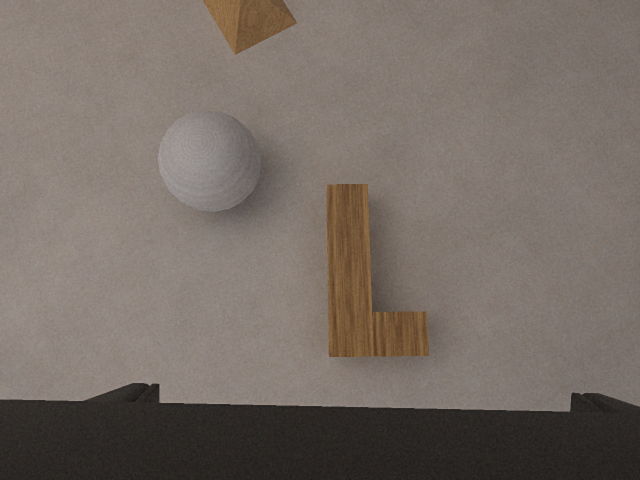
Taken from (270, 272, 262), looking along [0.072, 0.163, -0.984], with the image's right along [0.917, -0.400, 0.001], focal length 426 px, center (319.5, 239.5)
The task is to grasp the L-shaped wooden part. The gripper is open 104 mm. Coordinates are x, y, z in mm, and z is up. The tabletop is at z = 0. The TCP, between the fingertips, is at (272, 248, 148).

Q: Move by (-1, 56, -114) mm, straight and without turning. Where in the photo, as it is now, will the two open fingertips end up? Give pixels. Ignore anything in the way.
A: (200, 256) and (393, 260)

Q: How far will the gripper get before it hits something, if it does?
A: All the way

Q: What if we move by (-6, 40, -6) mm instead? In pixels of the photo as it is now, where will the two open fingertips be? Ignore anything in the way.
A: (101, 264) and (469, 272)

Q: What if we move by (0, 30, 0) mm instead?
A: (122, 286) and (514, 294)

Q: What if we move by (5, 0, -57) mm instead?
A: (225, 362) and (494, 368)

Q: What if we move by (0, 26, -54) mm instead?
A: (188, 305) and (455, 310)

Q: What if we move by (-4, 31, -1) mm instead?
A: (107, 289) and (496, 297)

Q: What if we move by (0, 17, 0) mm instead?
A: (139, 332) and (538, 340)
